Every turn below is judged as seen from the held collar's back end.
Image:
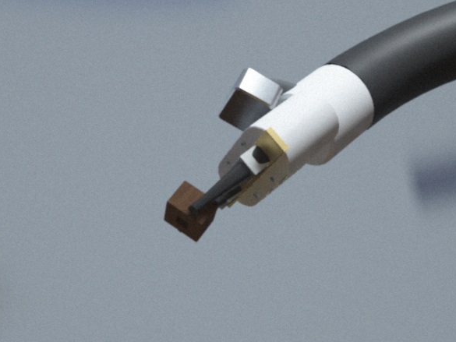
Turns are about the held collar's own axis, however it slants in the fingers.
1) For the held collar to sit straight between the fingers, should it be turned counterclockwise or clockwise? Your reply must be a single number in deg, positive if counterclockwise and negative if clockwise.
+11

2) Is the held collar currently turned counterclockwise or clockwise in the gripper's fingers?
clockwise
